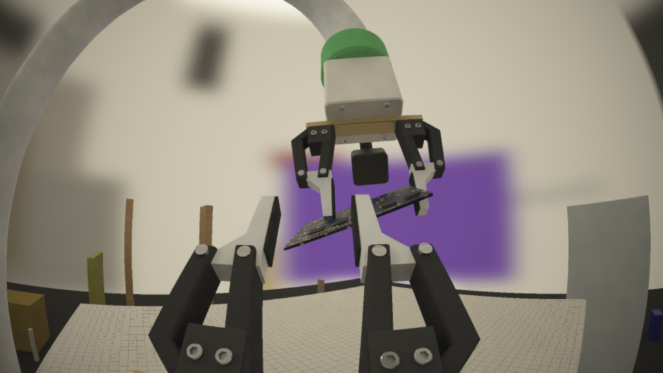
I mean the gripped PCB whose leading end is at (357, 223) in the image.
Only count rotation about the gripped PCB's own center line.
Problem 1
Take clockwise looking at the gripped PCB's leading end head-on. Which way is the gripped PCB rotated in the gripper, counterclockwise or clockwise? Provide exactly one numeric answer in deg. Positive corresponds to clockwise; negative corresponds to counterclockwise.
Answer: -16.7
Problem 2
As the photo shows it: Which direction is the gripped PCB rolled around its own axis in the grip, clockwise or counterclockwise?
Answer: Counterclockwise
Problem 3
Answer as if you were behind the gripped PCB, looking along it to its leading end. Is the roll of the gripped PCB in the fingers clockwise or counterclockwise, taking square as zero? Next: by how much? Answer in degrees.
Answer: 16.7° clockwise
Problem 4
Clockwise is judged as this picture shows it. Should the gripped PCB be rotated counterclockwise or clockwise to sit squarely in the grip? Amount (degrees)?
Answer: 16.7° clockwise
